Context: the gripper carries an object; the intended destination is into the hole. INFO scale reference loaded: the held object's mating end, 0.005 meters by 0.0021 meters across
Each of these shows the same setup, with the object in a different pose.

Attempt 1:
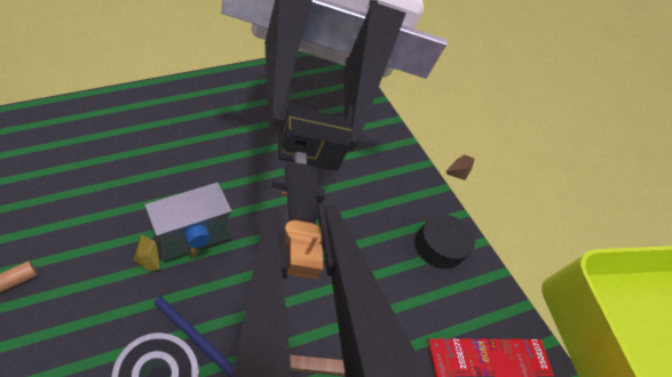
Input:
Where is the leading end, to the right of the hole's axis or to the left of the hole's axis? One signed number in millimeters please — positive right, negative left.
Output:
0
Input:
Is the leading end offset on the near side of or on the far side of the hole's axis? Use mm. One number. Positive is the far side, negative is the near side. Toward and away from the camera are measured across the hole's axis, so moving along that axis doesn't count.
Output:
0
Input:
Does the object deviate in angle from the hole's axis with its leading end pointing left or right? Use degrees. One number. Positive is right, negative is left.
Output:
0
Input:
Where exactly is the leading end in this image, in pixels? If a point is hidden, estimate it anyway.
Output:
(300, 154)
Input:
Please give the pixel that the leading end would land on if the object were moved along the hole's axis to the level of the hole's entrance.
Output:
(300, 143)

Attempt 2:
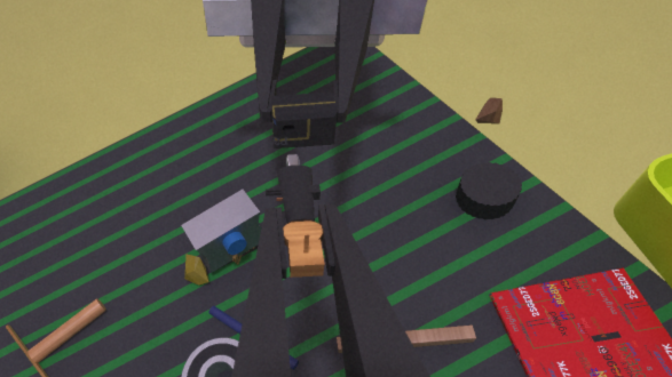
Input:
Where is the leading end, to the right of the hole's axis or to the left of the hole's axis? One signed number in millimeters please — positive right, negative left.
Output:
0
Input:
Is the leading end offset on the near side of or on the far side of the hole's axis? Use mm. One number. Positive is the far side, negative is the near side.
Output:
0
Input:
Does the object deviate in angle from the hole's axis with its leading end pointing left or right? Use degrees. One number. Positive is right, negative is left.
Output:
0
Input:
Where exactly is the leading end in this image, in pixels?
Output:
(292, 156)
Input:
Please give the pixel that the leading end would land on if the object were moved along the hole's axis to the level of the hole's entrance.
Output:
(288, 127)

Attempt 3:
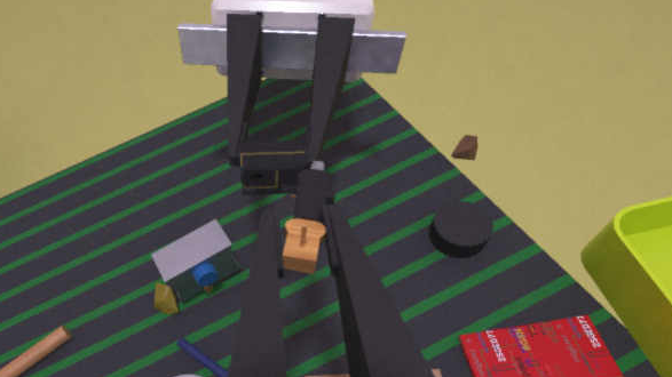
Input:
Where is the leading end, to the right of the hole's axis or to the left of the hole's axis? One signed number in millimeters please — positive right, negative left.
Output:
+25
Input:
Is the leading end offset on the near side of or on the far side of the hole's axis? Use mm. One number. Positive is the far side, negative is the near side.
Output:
-3
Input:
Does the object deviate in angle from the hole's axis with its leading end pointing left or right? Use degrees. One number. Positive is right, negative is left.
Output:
+13
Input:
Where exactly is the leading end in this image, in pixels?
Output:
(318, 163)
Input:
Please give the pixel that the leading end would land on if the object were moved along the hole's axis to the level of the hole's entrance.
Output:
(318, 162)

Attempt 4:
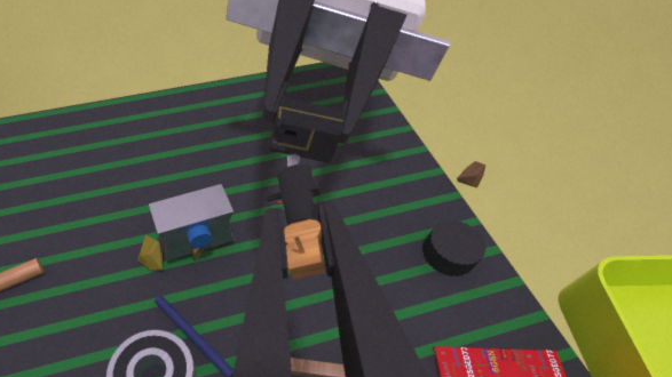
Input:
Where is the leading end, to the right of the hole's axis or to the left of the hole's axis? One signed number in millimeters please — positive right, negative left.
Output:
+1
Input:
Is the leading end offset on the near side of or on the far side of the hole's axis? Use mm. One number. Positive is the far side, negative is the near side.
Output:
+4
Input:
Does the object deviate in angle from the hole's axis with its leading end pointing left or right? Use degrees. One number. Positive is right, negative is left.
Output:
-7
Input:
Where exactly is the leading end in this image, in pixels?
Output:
(292, 156)
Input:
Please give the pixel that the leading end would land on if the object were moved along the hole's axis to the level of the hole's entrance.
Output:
(293, 141)

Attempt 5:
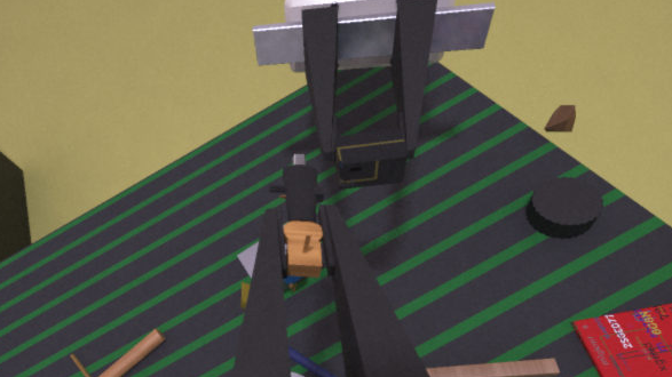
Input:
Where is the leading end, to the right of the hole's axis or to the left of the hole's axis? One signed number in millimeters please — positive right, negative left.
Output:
-20
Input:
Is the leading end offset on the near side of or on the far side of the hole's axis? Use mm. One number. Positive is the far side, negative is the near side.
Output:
-13
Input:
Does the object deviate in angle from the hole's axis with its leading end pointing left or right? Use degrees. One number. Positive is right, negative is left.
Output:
+2
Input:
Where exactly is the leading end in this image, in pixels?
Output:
(299, 156)
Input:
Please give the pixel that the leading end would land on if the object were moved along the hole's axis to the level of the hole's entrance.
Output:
(299, 155)

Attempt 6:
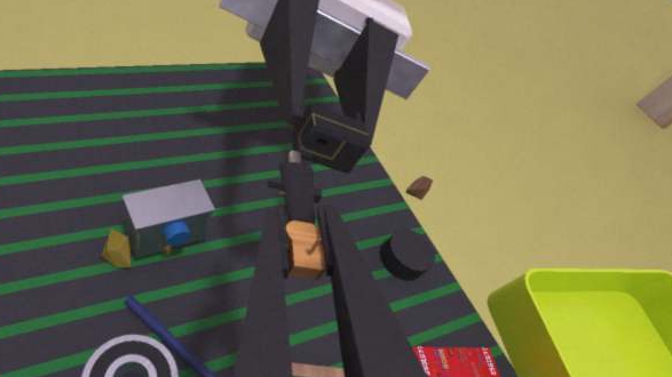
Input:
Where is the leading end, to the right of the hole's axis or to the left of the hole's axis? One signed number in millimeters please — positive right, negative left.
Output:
-11
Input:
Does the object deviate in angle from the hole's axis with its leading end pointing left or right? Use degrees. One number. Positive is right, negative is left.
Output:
+2
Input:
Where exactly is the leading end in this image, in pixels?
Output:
(295, 153)
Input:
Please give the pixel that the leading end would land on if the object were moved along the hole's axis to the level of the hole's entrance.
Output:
(293, 143)

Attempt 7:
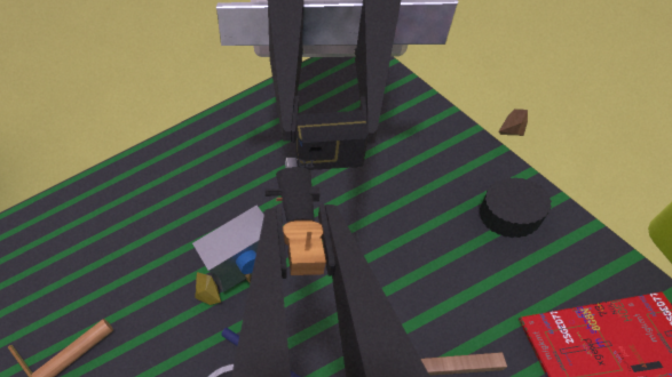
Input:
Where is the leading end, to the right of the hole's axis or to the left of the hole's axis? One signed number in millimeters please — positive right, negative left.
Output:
-10
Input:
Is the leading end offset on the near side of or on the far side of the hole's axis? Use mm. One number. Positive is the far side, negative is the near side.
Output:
+2
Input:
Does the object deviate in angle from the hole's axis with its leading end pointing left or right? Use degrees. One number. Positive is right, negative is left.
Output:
-1
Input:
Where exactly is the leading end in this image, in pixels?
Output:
(291, 159)
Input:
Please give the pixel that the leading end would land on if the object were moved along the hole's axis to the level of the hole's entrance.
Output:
(291, 157)

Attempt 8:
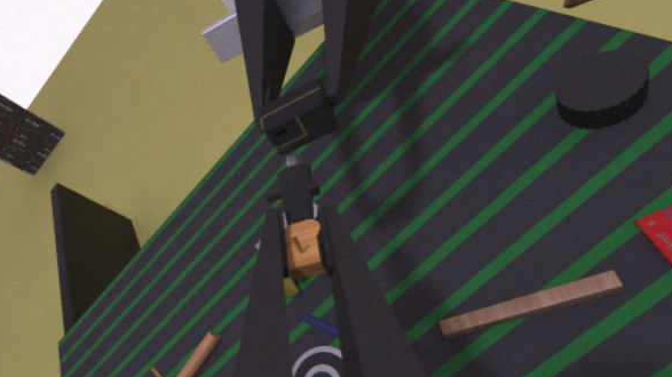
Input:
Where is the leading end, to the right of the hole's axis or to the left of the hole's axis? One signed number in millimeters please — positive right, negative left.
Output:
+3
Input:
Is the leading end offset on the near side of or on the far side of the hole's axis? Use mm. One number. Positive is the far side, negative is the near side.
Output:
+3
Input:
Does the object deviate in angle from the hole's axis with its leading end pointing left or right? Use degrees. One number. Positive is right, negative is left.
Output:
0
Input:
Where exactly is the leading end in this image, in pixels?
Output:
(292, 156)
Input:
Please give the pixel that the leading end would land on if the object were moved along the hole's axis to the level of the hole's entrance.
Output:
(289, 139)
